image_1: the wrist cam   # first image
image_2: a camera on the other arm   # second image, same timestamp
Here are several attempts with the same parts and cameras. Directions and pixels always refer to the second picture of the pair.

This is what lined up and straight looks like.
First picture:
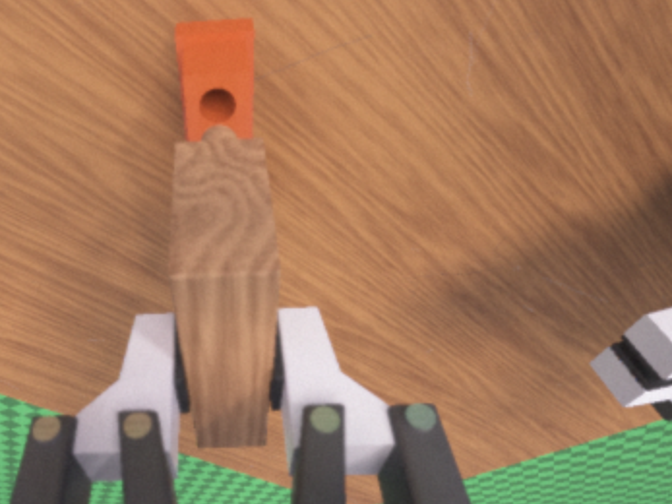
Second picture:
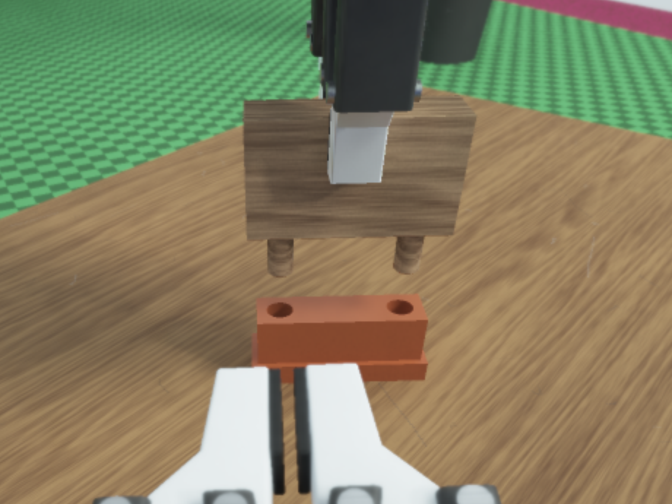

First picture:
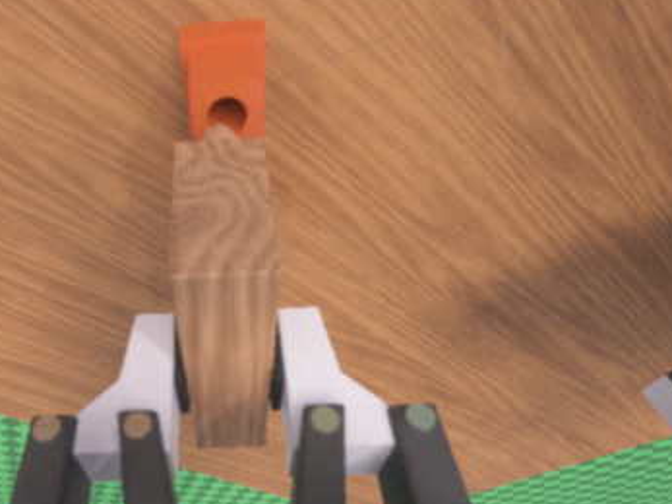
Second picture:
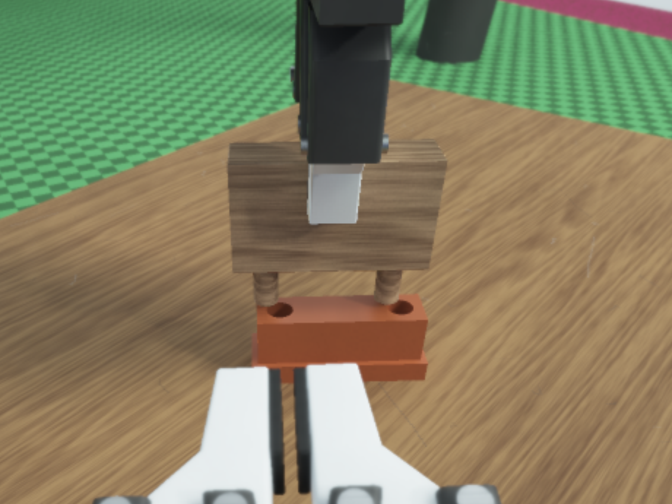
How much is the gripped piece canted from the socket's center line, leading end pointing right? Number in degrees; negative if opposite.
0

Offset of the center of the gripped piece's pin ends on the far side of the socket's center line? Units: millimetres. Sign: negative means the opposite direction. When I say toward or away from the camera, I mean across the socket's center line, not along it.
1.7

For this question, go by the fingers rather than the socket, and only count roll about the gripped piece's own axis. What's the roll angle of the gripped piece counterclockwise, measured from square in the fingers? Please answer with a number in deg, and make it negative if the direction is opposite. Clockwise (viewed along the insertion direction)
0

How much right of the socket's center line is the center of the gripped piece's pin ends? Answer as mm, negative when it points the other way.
-4.8
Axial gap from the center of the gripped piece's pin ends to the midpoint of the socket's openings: 1.8 mm

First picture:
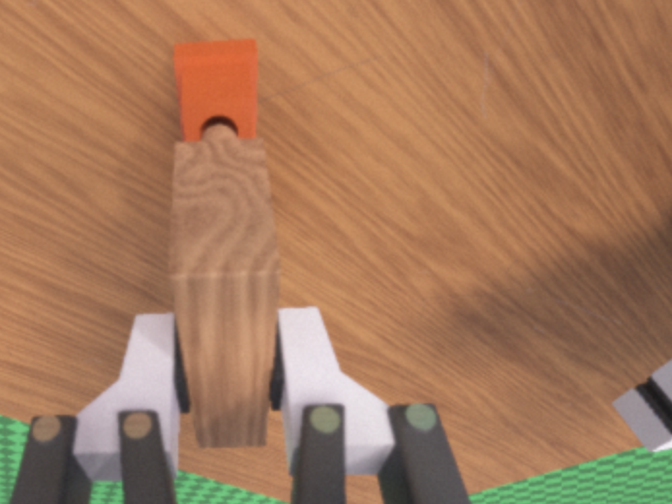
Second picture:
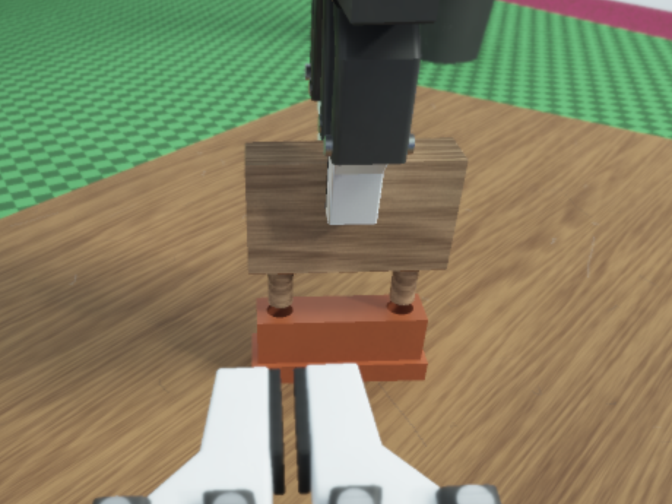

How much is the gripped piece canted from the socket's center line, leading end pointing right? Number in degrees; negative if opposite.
0

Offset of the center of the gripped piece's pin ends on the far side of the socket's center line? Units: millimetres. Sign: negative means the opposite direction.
0.0

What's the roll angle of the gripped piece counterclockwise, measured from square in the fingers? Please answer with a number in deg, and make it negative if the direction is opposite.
0

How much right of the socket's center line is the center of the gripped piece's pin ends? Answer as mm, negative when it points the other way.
0.1
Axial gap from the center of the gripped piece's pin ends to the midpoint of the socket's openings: 3.0 mm

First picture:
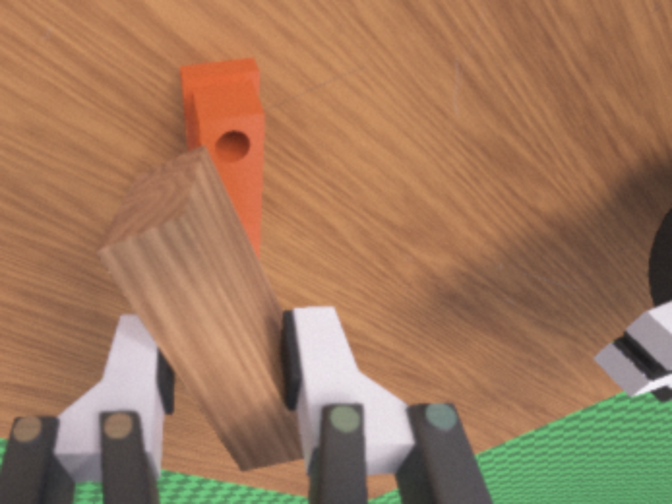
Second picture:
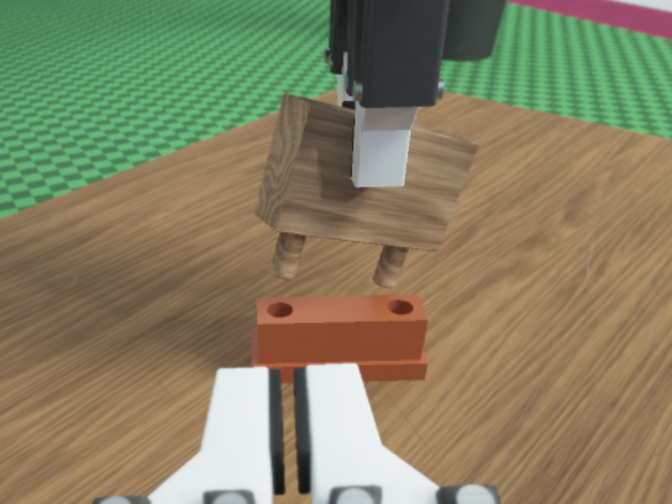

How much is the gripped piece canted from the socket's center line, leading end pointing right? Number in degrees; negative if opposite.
-13

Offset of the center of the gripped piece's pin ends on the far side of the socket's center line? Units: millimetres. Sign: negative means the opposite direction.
1.8

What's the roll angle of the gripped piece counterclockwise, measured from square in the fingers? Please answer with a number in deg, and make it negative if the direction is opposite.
22

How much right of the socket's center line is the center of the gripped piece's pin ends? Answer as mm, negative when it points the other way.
-2.4
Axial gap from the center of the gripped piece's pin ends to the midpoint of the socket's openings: 9.7 mm

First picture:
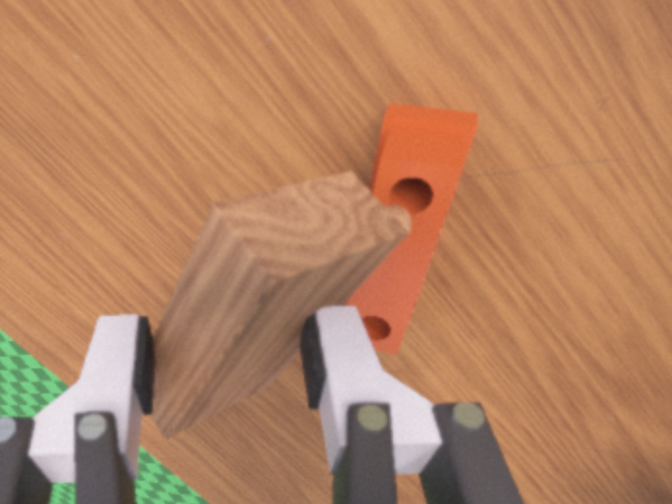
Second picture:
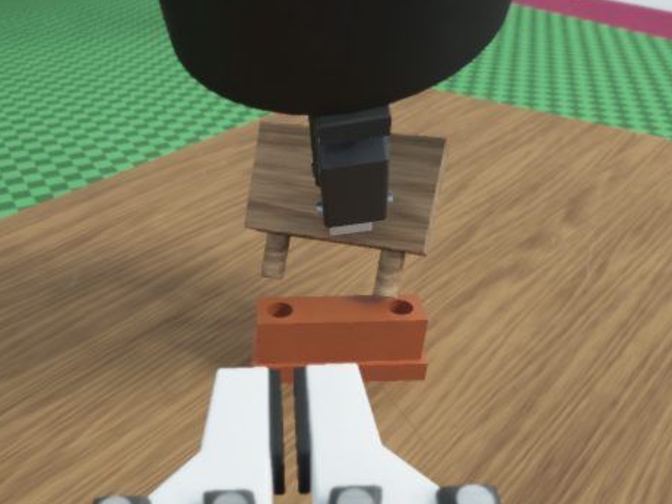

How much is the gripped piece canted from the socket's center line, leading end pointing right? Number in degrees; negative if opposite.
-6

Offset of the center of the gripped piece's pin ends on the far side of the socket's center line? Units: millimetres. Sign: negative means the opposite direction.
8.5

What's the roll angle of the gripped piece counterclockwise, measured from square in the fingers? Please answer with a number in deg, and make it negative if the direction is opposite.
-36

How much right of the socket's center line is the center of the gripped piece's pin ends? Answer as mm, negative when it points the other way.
-4.9
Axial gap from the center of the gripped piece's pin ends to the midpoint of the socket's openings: 2.4 mm
